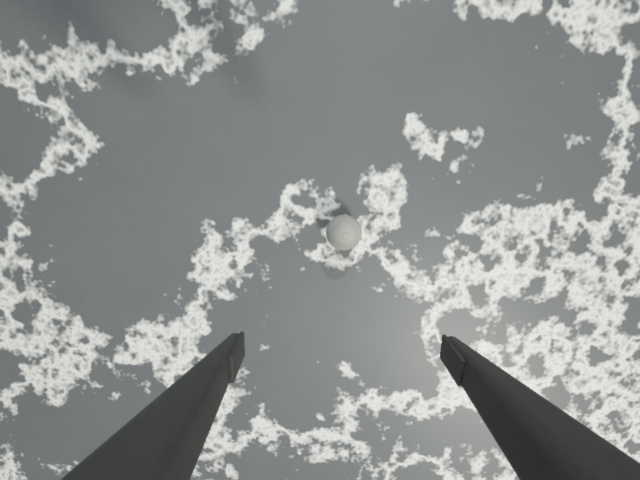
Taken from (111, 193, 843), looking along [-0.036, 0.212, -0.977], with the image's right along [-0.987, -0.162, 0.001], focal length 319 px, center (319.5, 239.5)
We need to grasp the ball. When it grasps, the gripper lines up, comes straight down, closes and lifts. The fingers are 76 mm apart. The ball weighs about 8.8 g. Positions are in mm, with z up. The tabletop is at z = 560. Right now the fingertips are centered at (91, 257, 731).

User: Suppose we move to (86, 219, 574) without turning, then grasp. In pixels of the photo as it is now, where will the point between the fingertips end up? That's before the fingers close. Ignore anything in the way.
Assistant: (344, 205)

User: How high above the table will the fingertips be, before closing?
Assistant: 14 mm

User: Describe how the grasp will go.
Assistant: The fingers miss it, and close on air.
